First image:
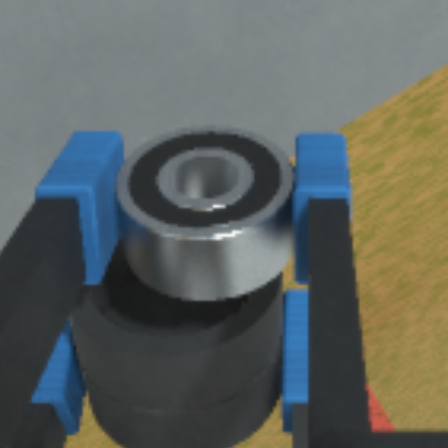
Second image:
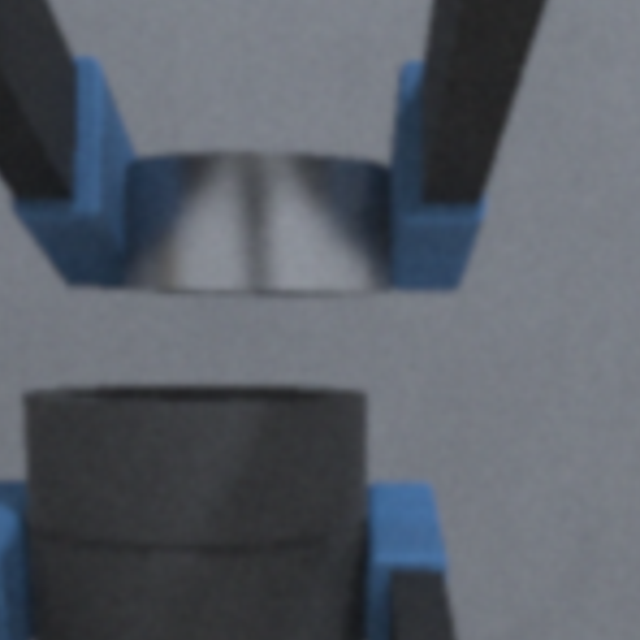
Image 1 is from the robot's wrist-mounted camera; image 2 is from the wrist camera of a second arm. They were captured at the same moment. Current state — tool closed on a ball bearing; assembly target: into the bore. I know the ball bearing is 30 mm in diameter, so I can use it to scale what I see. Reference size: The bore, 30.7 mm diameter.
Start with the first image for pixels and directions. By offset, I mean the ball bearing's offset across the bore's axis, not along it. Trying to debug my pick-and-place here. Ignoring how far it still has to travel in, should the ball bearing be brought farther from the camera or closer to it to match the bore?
Farther

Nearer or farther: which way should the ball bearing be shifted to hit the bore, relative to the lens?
Farther
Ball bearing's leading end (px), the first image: (210, 238)
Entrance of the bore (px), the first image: (174, 271)
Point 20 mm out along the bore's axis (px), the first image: (164, 189)
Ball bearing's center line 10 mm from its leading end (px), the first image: (207, 194)
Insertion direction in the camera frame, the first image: [-0.02, 0.77, 0.64]
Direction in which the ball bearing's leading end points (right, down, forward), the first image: [-0.02, 0.77, 0.64]
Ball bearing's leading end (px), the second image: (261, 292)
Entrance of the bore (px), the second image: (198, 392)
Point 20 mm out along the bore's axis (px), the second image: (194, 219)
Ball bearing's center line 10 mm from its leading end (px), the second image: (260, 202)
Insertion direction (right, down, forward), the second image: [-0.01, 0.98, 0.20]
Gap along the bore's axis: 11.7 mm
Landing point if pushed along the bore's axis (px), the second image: (262, 394)
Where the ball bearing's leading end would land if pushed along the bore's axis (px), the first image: (214, 284)
